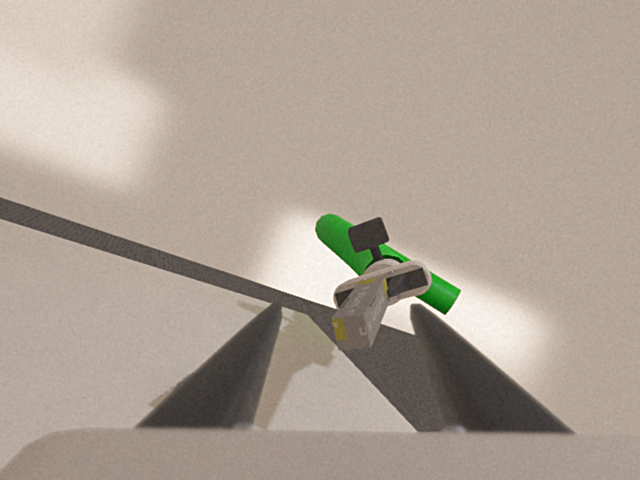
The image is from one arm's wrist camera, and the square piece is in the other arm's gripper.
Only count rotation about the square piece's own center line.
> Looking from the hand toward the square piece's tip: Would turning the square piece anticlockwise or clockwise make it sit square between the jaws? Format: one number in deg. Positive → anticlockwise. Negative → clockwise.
-7

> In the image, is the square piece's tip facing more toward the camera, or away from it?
toward
